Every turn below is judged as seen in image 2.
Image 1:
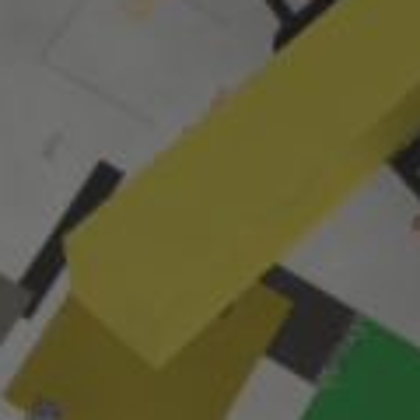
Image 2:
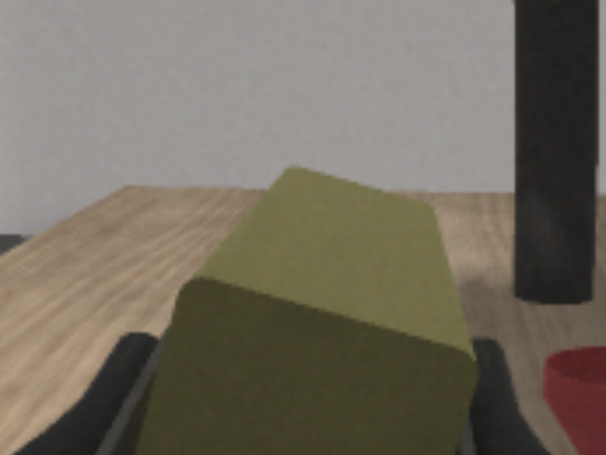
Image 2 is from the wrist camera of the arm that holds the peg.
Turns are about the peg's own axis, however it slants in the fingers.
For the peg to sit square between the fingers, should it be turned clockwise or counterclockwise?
counterclockwise
